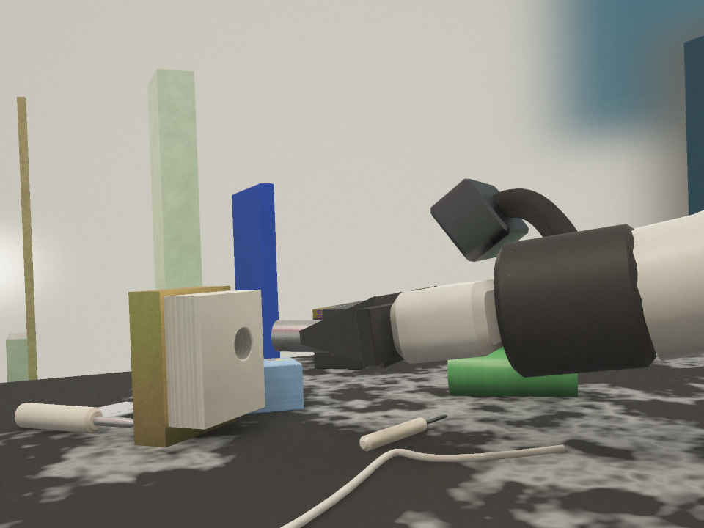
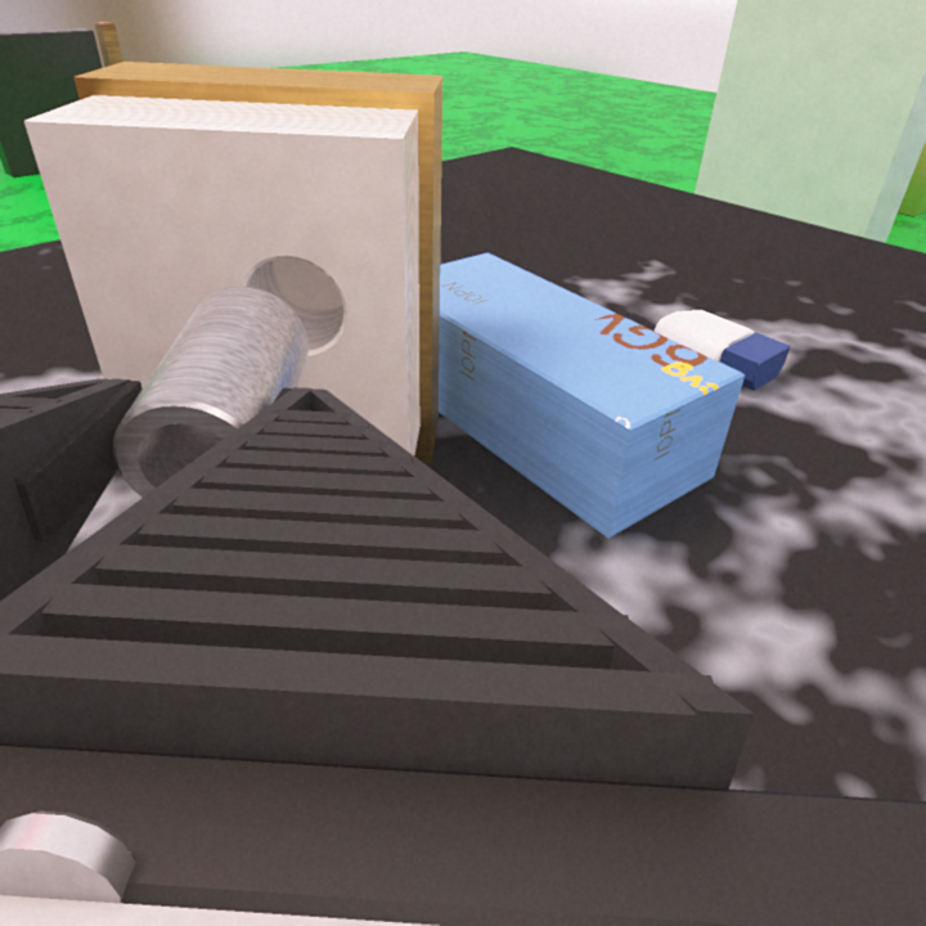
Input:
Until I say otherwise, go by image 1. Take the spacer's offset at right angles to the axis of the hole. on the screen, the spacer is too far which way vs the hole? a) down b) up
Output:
b
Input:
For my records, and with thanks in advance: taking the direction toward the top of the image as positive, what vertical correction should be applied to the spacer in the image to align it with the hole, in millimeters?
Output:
-4.3 mm
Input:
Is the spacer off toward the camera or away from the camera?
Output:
toward the camera
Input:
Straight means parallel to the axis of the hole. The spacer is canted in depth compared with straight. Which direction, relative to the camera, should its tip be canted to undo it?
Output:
Away from the camera
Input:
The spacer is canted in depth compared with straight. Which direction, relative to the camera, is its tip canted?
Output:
Toward the camera
